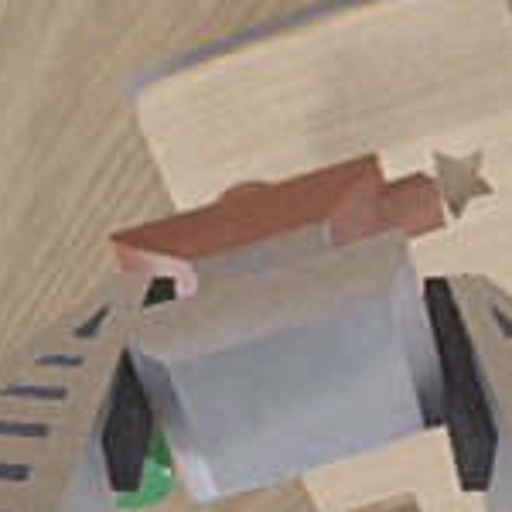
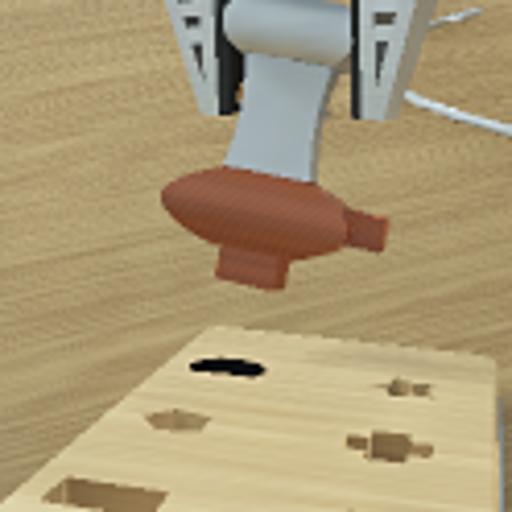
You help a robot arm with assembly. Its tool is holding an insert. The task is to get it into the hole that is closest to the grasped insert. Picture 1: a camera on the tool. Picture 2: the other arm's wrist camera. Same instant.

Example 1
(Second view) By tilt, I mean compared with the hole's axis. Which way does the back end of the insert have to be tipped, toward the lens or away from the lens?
Toward the lens

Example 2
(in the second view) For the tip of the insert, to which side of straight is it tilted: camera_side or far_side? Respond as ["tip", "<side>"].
["tip", "camera_side"]

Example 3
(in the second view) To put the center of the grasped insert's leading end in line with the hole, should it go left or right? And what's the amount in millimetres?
3 mm left

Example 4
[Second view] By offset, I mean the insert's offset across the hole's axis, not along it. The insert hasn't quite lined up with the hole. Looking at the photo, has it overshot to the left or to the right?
It has overshot to the right.

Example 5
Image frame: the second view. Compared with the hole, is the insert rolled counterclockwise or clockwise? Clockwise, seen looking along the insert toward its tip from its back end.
clockwise

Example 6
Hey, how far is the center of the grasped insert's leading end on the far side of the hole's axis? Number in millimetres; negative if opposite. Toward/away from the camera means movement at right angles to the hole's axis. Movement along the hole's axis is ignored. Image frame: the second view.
10

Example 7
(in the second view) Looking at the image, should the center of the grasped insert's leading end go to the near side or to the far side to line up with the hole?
near side
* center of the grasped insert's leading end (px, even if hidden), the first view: (254, 224)
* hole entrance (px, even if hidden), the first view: (271, 247)
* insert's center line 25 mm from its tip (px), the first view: (268, 279)
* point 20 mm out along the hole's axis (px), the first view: (272, 301)
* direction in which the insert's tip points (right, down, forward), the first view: [-0.12, -0.16, 0.98]
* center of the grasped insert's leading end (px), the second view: (249, 283)
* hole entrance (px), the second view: (227, 368)
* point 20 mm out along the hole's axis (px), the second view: (233, 264)
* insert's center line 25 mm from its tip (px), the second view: (274, 157)
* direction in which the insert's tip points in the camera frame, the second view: [-0.20, 0.96, 0.21]
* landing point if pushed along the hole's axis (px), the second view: (245, 355)
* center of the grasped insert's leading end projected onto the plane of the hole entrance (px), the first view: (255, 192)

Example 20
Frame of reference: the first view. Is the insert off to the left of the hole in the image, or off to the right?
It's off to the left.

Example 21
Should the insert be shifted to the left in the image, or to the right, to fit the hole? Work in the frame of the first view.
It should be shifted to the right.

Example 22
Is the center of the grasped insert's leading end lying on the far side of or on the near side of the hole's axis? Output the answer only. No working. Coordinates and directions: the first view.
near side

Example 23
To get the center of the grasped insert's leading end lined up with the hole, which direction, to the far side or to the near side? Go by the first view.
far side
